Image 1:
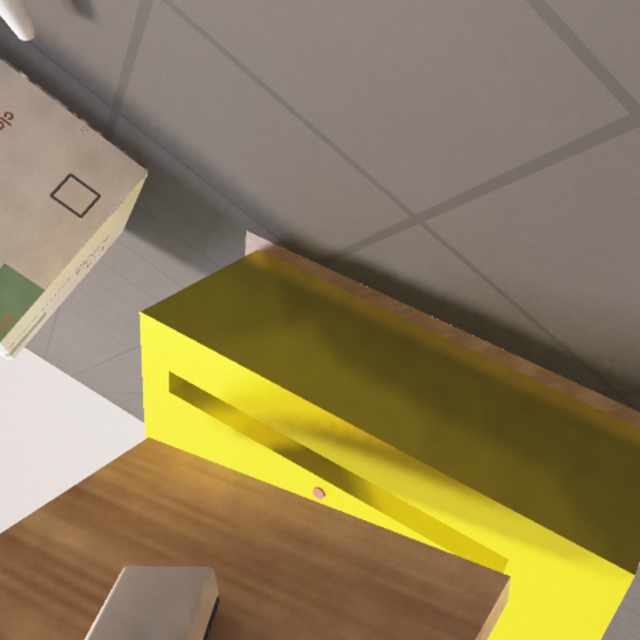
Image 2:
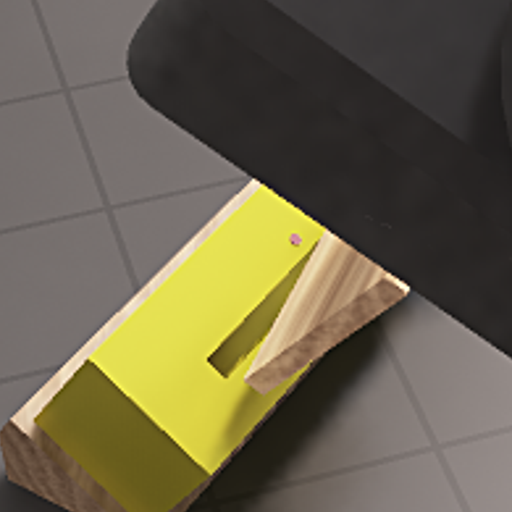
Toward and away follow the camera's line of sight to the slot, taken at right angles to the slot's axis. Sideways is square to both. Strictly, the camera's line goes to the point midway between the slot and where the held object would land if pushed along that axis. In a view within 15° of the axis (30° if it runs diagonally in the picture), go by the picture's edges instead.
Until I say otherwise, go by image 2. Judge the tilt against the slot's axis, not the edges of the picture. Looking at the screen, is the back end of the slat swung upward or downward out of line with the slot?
downward

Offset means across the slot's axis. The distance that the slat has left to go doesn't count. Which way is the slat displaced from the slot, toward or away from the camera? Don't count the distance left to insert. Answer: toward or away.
toward

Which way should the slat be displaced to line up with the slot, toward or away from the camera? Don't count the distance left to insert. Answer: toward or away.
away

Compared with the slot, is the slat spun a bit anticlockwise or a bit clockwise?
anticlockwise

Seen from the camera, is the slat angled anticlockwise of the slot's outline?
Yes

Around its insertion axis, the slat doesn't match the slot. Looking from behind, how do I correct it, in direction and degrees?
Clockwise by 12°
